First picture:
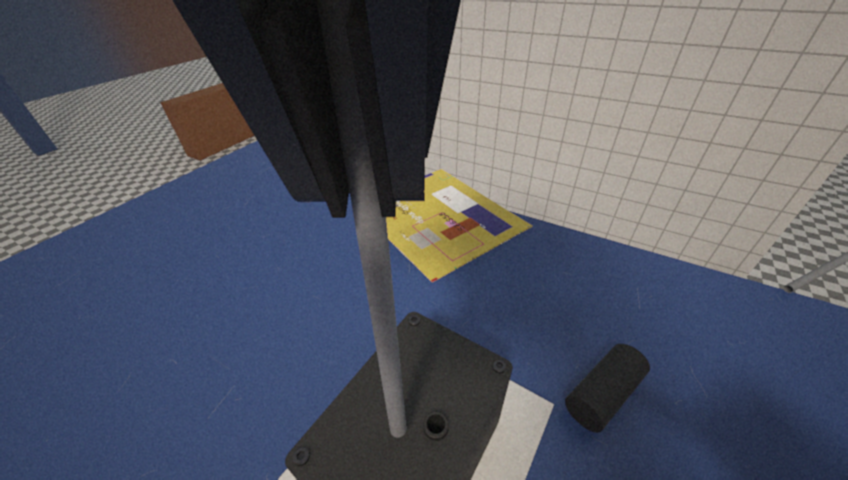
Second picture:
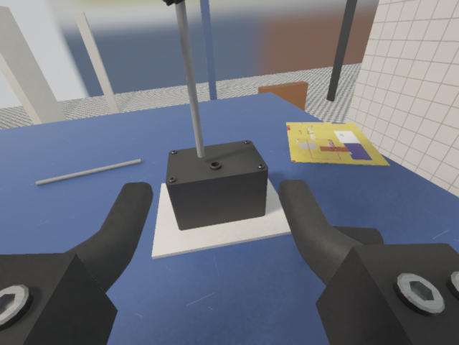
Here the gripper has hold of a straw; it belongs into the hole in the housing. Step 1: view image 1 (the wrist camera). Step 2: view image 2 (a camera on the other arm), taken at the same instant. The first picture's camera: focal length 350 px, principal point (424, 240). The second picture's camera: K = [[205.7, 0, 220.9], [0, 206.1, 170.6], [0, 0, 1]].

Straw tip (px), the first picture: (398, 428)
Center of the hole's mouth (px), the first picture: (435, 423)
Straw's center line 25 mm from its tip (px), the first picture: (394, 396)
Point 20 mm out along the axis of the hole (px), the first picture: (435, 399)
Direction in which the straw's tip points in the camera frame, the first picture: [0.01, 0.76, 0.65]
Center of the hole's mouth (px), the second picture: (215, 164)
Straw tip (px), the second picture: (201, 155)
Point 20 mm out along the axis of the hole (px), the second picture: (213, 142)
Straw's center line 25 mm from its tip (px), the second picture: (197, 128)
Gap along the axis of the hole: 4.4 mm
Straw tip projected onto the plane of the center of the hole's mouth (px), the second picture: (202, 160)
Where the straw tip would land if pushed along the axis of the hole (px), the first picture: (399, 433)
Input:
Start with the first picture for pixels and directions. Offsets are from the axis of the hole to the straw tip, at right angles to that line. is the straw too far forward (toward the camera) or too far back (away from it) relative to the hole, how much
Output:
too far forward, 1.7 mm
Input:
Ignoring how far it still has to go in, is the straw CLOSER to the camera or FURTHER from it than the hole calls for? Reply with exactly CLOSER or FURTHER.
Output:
CLOSER
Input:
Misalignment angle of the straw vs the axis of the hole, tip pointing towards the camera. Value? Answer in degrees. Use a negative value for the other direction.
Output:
0
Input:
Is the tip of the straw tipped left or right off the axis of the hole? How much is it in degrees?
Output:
1° left
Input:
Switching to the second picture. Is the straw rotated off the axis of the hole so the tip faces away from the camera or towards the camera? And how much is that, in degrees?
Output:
1° away
